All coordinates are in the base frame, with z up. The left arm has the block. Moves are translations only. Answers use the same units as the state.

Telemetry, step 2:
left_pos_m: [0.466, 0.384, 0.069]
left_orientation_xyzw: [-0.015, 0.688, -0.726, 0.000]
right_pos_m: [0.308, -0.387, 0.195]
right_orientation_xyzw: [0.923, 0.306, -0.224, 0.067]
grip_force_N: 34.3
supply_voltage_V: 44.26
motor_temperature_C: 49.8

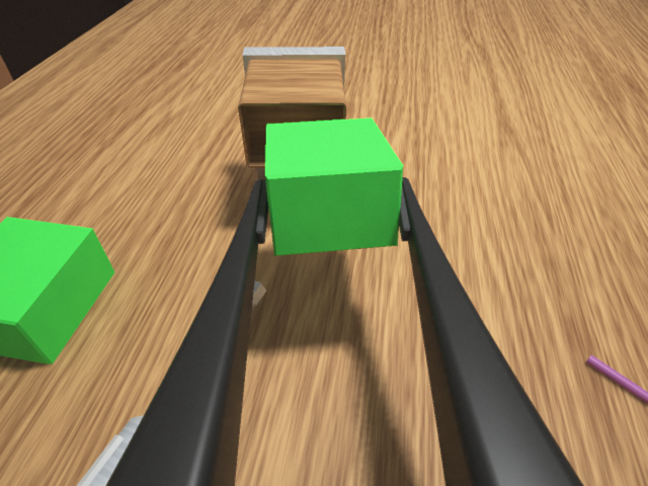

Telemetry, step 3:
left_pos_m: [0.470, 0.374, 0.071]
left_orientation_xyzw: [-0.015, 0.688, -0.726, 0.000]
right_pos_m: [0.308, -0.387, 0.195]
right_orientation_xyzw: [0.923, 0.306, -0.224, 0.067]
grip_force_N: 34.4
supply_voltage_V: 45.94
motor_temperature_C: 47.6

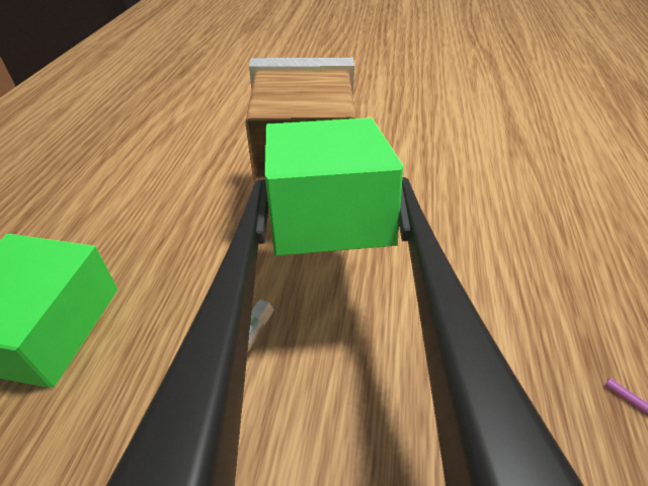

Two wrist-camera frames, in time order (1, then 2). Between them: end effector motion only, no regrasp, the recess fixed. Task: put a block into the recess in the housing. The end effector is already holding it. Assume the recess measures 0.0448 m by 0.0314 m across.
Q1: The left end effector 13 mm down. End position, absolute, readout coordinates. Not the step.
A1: [0.470, 0.374, 0.058]
